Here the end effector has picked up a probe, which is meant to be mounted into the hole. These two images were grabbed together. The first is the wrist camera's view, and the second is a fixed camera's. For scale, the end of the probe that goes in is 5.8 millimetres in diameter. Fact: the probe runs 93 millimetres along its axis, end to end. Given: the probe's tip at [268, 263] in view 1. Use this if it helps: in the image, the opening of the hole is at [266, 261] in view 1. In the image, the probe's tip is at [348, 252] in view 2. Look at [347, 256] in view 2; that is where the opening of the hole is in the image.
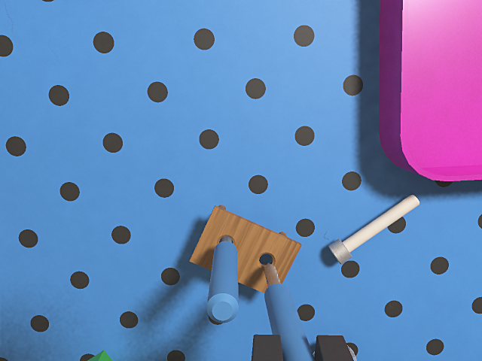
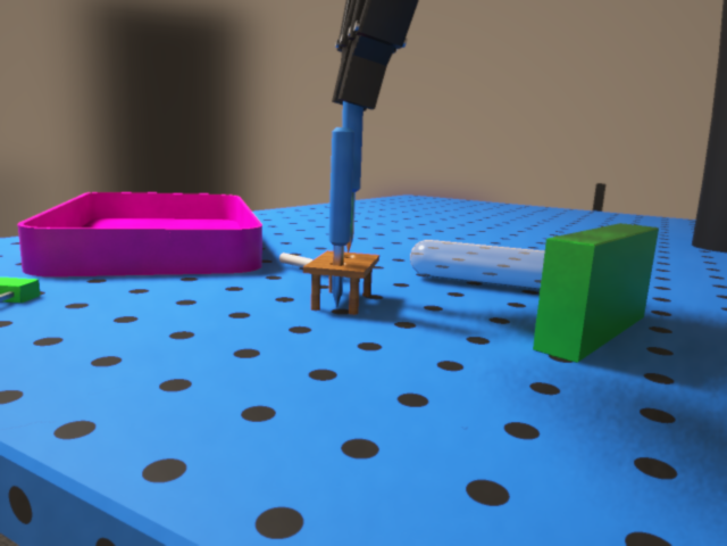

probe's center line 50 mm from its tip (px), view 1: [282, 312]
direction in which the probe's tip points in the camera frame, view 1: [-0.04, -0.18, 0.98]
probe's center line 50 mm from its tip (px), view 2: [351, 161]
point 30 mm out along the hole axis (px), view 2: [349, 203]
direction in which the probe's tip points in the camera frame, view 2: [-0.04, 0.98, 0.20]
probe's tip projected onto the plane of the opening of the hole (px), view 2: [348, 256]
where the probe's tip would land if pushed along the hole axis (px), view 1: [267, 261]

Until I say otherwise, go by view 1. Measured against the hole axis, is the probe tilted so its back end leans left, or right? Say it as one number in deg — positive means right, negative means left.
1
